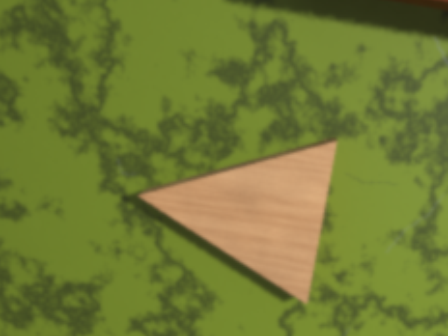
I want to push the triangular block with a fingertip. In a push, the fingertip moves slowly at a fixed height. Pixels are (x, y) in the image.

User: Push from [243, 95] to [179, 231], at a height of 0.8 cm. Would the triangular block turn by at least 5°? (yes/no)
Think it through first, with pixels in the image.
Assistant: In the image, it goes mostly down.
The center of mass is at [262, 213].
The push's line passes left of the center of mass.
Pushing down, left of the center of mass, turns it counterclockwise.
Answer: yes
